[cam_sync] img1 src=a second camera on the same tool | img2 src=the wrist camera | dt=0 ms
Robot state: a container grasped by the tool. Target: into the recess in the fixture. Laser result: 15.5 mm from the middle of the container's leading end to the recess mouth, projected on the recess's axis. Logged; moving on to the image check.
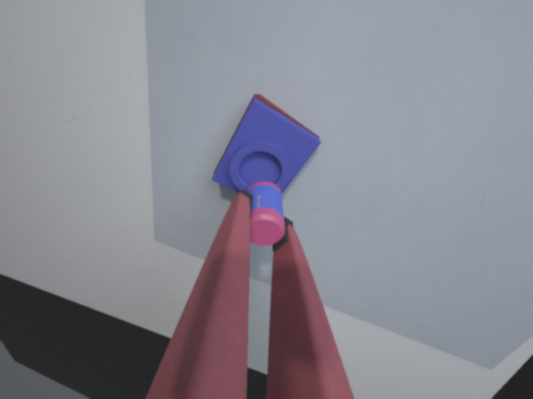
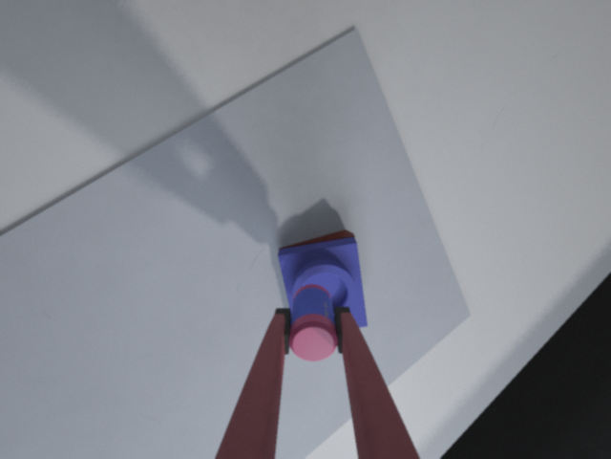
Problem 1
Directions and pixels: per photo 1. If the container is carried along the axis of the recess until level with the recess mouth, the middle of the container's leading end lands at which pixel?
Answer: (264, 183)
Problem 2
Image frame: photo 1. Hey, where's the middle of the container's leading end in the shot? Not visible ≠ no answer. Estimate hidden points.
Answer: (264, 194)
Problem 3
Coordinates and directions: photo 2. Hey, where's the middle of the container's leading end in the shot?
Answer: (312, 299)
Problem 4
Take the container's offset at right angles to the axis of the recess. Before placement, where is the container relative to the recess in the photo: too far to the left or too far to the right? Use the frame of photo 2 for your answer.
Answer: It's too far to the left.
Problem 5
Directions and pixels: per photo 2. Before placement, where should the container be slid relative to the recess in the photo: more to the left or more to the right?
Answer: It should be slid more to the right.
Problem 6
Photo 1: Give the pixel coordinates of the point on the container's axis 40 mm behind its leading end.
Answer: (263, 232)
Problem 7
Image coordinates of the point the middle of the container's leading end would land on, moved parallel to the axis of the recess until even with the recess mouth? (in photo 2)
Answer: (311, 287)
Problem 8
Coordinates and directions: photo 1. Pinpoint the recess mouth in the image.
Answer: (260, 172)
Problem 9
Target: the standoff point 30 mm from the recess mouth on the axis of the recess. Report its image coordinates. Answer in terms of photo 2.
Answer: (327, 321)
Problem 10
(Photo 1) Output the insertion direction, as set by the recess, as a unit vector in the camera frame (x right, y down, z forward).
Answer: [0.00, -0.55, 0.83]
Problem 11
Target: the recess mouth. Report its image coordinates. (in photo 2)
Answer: (324, 294)
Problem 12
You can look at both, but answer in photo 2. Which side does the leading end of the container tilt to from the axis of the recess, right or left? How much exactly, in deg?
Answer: 0.0°
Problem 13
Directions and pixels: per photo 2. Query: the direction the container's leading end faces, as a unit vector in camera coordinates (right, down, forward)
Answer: [0.00, -0.28, 0.96]
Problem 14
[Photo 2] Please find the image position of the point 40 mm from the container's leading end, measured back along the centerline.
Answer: (313, 344)
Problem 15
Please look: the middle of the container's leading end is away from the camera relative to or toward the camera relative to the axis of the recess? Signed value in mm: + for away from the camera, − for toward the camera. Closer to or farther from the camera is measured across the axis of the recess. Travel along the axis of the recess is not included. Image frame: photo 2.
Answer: -6.2
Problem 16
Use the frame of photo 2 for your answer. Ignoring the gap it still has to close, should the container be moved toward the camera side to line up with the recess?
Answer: No
